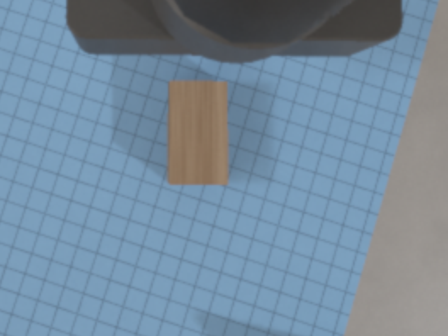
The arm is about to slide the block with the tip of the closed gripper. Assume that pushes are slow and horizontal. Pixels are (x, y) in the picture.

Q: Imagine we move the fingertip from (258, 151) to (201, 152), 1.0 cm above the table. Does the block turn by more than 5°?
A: Yes.

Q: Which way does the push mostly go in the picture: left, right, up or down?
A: left
